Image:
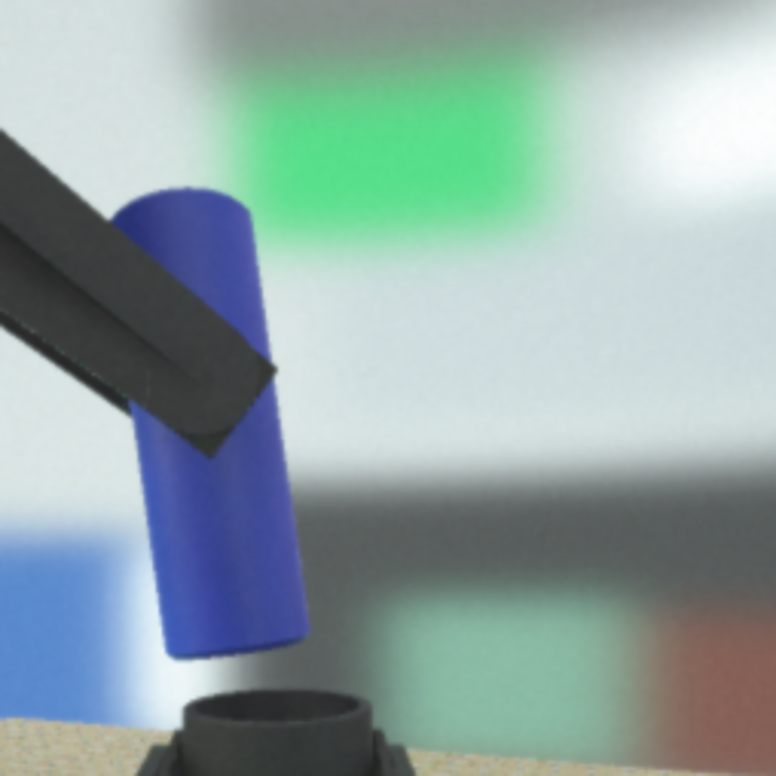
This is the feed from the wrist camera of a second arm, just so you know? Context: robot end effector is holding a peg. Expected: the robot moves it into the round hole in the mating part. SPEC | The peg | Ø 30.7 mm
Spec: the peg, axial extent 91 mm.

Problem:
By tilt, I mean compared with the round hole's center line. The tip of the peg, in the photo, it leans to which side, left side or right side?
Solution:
right
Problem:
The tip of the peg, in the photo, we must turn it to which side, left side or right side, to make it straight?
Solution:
left
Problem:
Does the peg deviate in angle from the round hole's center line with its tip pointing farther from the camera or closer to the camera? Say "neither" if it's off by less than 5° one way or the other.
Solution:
neither
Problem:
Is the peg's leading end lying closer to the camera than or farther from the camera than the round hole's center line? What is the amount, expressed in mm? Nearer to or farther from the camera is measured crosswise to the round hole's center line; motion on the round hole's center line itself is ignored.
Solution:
Can't tell exactly from this view: somewhere between 8.0 mm closer and 6.0 mm farther. I'd look again from closer, or from another side.
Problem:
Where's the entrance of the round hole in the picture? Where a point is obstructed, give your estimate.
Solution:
[277, 704]
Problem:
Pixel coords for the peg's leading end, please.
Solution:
[239, 650]
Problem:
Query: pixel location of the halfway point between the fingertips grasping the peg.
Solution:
[242, 428]
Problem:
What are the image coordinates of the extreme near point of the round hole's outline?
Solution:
[279, 721]
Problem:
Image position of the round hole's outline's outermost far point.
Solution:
[275, 690]
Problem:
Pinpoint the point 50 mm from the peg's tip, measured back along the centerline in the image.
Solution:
[206, 413]
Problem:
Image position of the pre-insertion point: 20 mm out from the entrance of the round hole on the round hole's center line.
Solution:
[276, 608]
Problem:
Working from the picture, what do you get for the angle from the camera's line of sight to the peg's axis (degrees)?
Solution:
86°
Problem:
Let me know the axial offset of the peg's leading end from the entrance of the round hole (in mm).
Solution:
11.2 mm
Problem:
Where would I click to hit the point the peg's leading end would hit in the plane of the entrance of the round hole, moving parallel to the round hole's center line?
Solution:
[239, 703]
